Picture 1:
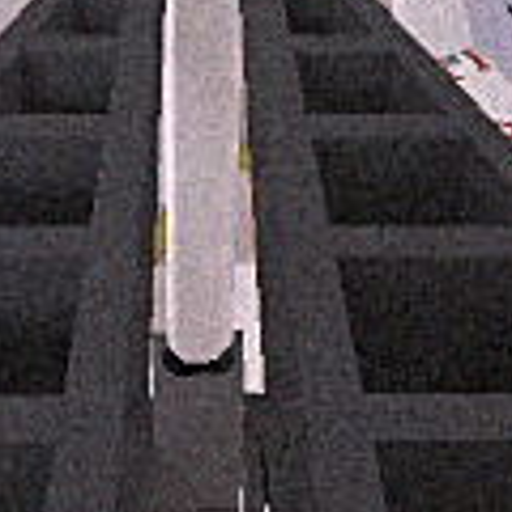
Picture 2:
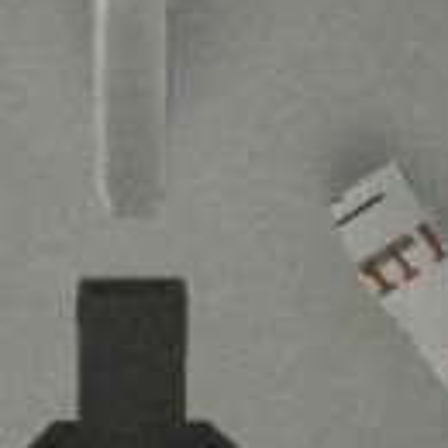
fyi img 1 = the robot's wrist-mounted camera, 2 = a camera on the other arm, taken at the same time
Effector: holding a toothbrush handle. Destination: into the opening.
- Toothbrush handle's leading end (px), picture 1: (200, 354)
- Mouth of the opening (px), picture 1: (198, 357)
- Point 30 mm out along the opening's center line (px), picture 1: (199, 231)
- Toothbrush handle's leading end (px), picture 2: (132, 216)
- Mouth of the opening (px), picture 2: (131, 288)
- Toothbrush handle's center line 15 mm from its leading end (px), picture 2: (132, 81)
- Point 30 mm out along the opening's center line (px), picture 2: (132, 30)
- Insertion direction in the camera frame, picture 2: [0.00, 0.96, 0.27]
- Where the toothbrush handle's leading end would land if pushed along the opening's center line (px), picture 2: (132, 303)
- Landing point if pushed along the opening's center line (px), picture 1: (199, 394)

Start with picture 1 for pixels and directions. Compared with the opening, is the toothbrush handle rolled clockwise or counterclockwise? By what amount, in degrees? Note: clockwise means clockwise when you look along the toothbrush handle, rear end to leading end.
Counterclockwise, 3 degrees

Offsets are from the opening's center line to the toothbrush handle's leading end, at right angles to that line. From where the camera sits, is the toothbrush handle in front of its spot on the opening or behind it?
in front

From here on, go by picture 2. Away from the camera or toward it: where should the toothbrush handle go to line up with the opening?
Away from it

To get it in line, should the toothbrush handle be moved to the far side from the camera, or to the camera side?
To the far side from the camera, 4.9 mm.
